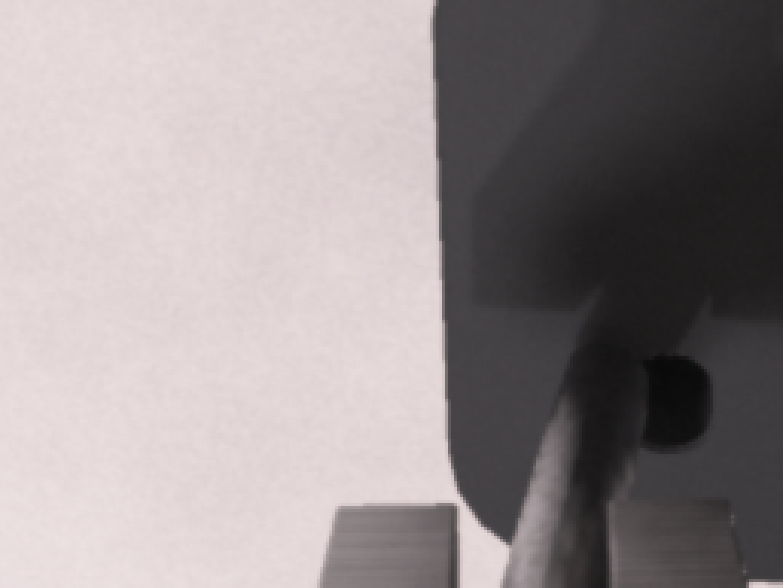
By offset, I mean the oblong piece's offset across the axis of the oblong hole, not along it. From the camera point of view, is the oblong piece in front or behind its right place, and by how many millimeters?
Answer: In front, 3 mm

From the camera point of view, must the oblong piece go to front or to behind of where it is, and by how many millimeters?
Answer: To behind, 3 mm

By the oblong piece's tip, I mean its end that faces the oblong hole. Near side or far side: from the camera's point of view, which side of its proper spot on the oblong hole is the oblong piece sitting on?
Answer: Near side

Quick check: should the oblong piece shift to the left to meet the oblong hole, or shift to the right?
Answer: It should shift to the right.

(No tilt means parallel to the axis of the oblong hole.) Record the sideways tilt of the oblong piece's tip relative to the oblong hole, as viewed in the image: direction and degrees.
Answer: Right, 10°

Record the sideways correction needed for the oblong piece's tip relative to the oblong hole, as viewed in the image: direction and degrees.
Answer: Left, 10°

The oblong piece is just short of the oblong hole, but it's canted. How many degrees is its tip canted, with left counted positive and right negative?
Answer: -10°
